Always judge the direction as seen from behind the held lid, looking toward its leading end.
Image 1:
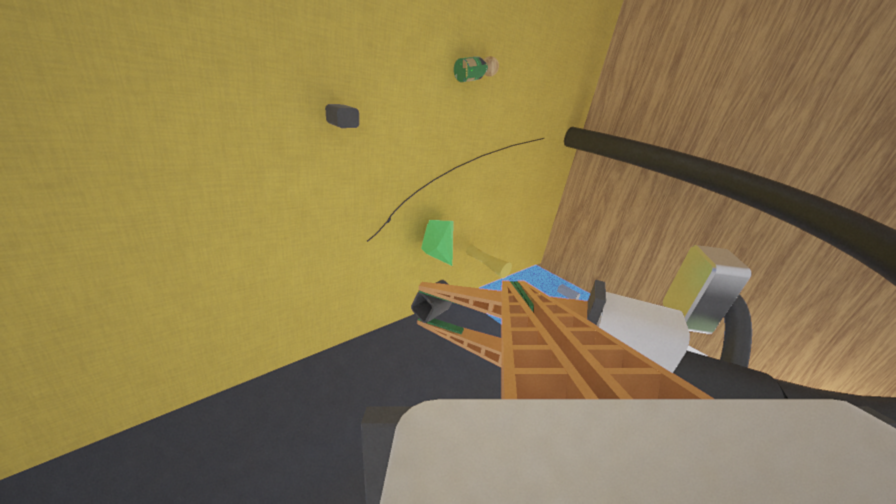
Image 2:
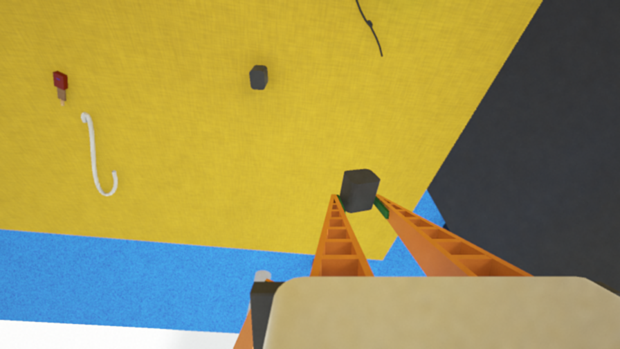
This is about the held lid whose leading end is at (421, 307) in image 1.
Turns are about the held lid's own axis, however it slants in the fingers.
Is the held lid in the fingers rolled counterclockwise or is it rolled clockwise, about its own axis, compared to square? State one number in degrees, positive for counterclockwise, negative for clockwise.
19
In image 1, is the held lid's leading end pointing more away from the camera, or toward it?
Toward
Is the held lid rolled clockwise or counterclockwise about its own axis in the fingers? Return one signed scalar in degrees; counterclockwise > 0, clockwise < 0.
19
